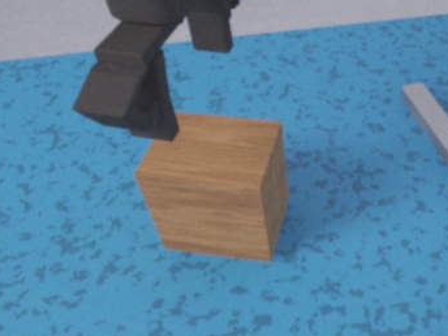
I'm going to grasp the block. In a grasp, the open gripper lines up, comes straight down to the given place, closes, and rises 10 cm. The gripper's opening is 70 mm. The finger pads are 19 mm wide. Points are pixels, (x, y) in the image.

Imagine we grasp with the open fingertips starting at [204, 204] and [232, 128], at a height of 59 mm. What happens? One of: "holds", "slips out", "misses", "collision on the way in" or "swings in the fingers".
holds
